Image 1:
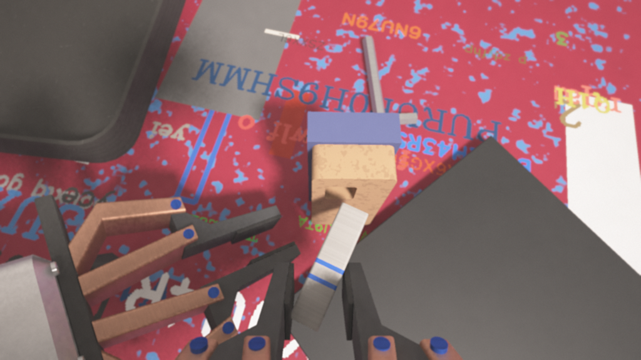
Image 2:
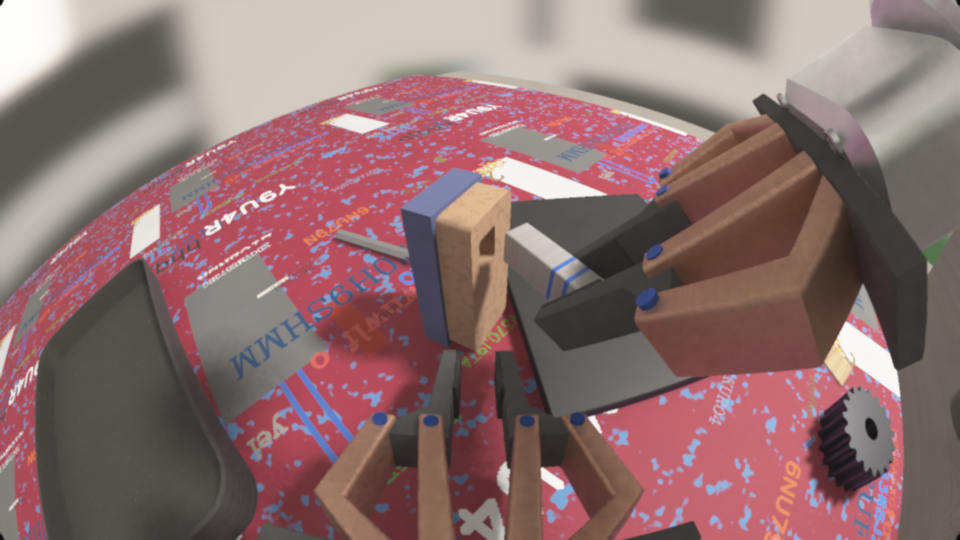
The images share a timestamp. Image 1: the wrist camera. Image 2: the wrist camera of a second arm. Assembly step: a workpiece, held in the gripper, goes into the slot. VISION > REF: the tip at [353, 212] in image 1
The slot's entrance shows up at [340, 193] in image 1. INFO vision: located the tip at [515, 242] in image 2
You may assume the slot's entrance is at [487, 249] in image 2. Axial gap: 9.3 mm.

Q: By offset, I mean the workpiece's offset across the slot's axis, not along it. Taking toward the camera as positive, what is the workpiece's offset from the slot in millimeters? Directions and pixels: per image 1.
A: 3 mm
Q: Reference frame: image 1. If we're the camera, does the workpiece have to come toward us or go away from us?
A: away from us
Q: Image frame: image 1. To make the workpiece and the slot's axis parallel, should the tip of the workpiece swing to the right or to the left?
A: left
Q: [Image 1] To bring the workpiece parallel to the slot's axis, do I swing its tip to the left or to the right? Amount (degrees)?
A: left, 25°
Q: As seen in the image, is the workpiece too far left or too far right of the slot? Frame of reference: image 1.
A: Too far right
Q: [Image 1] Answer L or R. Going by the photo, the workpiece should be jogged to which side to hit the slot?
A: L
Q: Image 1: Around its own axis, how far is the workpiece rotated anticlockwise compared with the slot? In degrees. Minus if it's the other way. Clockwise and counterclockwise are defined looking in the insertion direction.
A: 1
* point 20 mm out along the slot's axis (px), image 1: [341, 240]
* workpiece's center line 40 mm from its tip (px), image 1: [310, 308]
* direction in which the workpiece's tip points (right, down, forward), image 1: [0.42, -0.85, 0.30]
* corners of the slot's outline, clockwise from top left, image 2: [495, 224], [494, 255], [479, 275], [479, 242]
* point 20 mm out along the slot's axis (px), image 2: [536, 265]
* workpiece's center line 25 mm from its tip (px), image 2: [563, 280]
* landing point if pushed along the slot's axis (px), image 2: [493, 235]
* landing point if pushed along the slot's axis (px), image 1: [352, 190]
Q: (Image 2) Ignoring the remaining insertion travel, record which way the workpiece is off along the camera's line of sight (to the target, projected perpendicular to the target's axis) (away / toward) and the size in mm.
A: Away, 1 mm
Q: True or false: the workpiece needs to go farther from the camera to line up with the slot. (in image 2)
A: False
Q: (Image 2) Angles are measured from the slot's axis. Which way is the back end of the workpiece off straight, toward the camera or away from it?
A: Toward the camera, by 18°.
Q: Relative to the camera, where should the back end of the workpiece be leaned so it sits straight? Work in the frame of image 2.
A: Away from the camera
